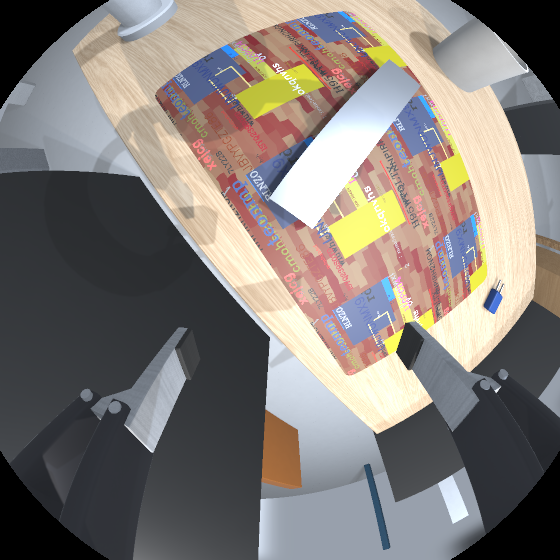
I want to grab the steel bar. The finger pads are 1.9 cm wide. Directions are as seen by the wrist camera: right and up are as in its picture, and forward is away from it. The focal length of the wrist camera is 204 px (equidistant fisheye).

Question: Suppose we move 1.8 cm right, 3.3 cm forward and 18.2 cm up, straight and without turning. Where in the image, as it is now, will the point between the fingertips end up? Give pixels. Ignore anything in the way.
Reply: (313, 98)

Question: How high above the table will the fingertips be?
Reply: 1.6 cm

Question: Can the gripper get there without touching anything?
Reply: No
